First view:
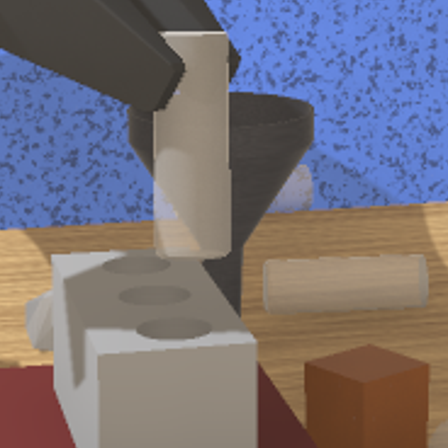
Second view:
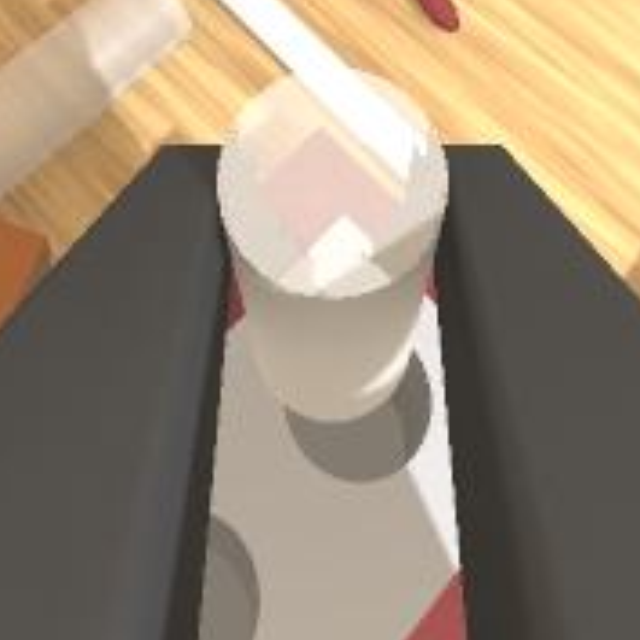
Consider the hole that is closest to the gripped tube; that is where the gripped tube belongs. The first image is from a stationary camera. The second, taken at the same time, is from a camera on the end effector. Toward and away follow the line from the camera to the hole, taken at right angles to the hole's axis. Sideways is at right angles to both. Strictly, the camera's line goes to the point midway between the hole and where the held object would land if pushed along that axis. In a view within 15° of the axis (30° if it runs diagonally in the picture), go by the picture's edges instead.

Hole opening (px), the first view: (174, 328)
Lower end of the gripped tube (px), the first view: (193, 255)
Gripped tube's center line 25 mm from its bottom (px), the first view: (191, 158)
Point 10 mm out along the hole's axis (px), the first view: (174, 291)
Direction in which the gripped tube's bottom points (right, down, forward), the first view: [0.00, 1.00, 0.06]
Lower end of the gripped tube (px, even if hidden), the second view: (332, 334)
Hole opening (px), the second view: (358, 397)
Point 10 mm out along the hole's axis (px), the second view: (366, 376)
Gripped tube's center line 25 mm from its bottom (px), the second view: (332, 279)
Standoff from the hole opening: 18.7 mm
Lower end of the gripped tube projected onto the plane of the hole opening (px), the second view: (320, 377)
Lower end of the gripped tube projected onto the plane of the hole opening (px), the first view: (193, 325)

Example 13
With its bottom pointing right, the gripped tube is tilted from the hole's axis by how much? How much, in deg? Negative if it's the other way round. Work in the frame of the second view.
3

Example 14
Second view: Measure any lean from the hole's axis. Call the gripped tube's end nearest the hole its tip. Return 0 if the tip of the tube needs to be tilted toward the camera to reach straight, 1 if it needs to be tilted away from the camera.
0

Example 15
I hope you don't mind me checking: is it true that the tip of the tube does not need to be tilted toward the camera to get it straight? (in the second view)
No
